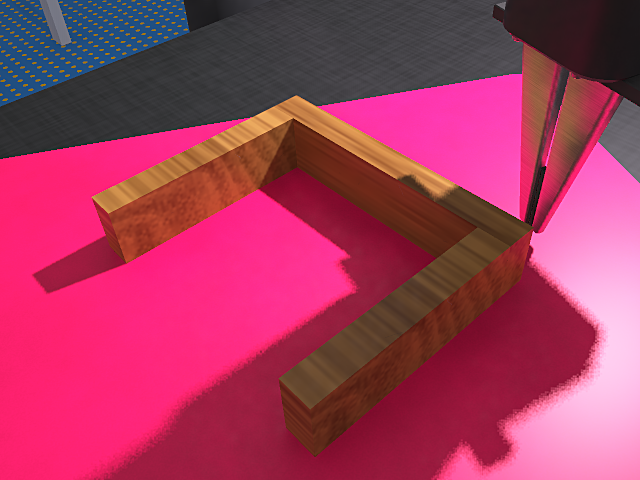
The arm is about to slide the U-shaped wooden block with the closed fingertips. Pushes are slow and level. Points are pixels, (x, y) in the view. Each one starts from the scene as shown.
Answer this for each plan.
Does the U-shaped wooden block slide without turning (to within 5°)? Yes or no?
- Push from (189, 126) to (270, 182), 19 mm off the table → Yes
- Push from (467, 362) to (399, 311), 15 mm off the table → Yes
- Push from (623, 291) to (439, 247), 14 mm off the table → Yes
